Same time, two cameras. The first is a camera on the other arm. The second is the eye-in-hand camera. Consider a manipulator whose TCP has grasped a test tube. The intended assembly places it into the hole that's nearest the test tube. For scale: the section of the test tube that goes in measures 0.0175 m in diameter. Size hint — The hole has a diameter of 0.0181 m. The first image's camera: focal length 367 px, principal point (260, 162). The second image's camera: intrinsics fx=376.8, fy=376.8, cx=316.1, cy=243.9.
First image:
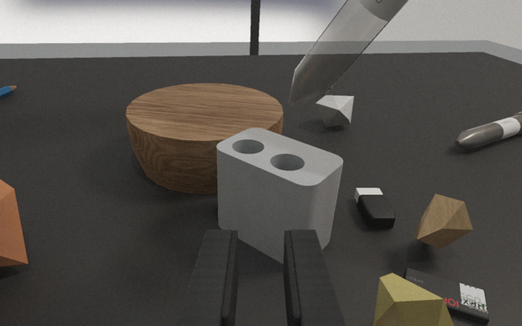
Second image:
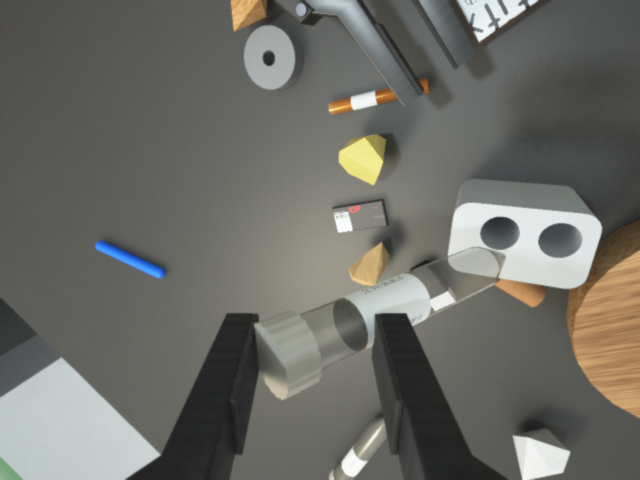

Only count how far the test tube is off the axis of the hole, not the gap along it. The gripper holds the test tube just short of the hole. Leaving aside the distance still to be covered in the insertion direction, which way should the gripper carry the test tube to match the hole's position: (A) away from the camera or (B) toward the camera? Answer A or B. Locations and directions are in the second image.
A

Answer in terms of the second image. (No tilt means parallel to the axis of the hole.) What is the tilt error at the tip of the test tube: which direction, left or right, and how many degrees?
Right, 32°
